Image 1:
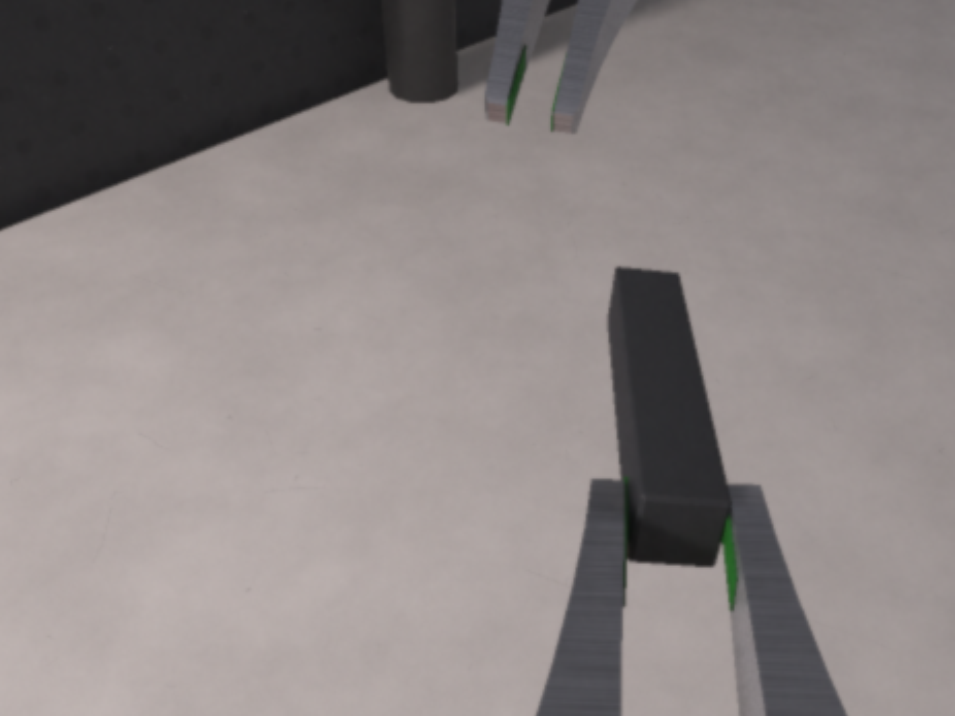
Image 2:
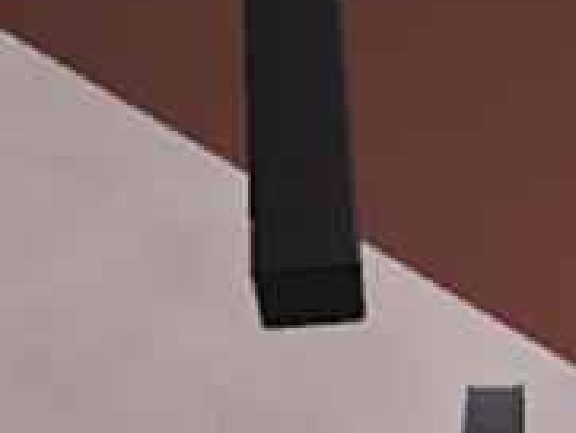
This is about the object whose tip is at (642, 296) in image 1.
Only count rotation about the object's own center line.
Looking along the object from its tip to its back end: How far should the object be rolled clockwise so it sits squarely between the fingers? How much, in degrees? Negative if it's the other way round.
6.4

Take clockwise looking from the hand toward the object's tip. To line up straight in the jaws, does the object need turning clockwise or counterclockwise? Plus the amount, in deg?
counterclockwise, 6.4°

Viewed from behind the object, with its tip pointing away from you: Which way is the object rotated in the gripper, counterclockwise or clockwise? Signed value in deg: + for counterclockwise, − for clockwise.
-6.4

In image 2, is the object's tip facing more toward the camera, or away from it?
toward

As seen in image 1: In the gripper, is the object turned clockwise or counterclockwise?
clockwise
